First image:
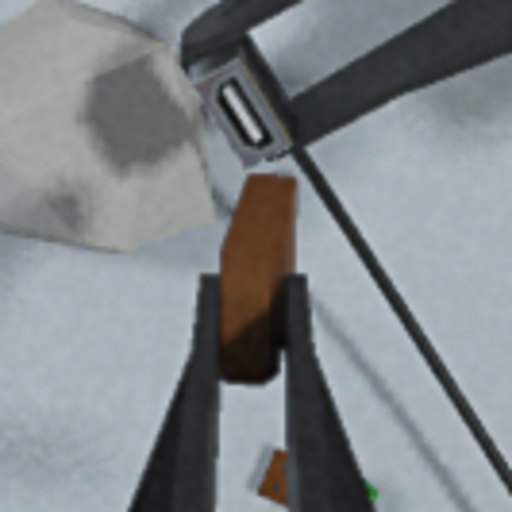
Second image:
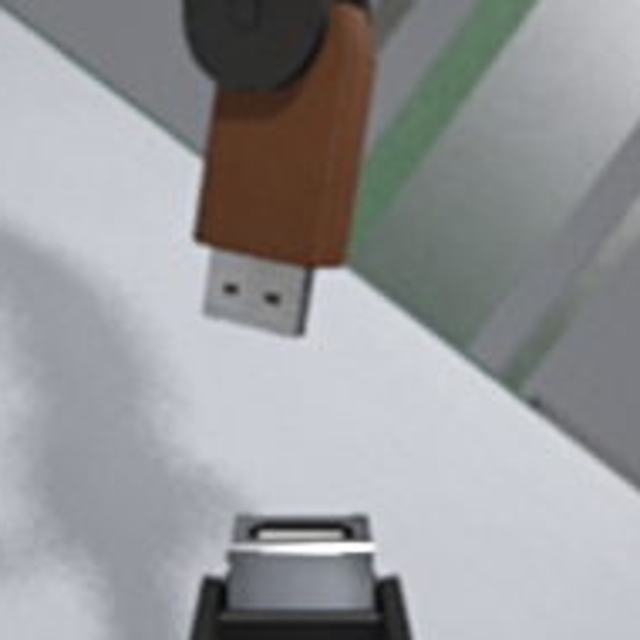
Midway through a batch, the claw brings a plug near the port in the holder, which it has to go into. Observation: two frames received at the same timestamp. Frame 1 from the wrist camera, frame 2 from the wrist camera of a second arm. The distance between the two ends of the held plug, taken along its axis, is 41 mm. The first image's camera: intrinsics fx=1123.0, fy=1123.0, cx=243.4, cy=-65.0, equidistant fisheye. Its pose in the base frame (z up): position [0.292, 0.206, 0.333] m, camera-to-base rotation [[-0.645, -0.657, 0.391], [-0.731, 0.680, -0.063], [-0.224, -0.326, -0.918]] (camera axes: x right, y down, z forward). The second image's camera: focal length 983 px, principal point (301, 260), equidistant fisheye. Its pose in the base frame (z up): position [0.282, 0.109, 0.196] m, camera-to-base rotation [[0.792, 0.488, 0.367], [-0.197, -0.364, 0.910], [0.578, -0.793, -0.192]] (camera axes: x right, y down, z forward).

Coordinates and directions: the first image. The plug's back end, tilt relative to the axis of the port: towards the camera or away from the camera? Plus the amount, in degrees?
6 degrees towards

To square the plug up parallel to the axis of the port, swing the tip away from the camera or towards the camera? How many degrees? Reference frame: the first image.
6 degrees towards
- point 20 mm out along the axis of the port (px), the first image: (250, 161)

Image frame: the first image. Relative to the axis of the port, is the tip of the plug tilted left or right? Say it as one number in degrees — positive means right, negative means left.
+9
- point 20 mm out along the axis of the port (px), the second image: (301, 394)
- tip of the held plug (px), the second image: (255, 326)
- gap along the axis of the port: 29.4 mm

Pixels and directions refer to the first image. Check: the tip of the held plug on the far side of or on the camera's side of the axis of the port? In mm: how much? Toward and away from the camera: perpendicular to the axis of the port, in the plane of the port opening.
5.1 mm to the far side

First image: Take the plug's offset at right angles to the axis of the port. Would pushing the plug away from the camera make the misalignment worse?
Yes
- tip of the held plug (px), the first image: (276, 211)
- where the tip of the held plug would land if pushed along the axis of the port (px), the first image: (262, 139)

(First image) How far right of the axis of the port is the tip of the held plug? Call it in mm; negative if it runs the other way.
+2.7

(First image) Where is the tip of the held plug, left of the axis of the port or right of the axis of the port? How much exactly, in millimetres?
2.7 mm right
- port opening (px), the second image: (301, 529)
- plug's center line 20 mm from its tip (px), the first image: (263, 264)
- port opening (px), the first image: (242, 116)
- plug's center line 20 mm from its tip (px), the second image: (279, 169)
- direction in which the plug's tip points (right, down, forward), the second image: [-0.16, 0.98, 0.10]

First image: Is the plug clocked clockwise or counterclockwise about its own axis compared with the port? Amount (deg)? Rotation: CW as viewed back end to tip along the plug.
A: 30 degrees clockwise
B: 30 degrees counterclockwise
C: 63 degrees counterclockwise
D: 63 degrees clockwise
A

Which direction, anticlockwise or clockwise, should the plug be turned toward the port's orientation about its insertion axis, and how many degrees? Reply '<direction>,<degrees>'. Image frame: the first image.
anticlockwise,30
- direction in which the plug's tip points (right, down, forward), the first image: [0.12, -0.13, 0.98]
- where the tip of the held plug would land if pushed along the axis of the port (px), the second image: (258, 532)
